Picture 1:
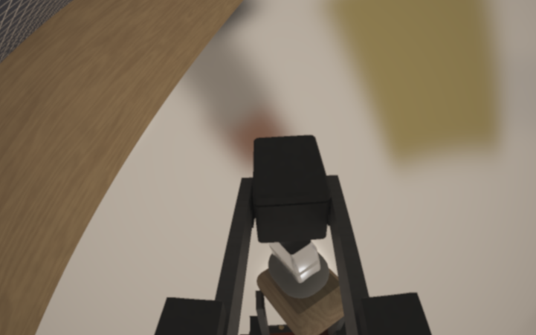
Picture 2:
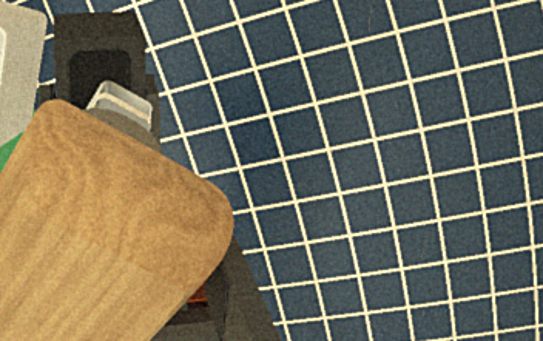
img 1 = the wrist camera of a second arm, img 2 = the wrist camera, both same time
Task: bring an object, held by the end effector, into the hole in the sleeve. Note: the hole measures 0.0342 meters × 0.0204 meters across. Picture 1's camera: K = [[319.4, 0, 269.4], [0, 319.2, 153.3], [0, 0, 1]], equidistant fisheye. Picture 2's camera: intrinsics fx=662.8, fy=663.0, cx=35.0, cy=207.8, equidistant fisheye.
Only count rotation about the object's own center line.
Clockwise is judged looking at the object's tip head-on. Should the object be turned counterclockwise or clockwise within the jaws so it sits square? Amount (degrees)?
30° clockwise

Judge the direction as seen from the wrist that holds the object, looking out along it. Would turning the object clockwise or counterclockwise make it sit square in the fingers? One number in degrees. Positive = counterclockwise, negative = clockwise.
30

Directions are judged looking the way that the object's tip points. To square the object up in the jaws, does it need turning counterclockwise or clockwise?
counterclockwise
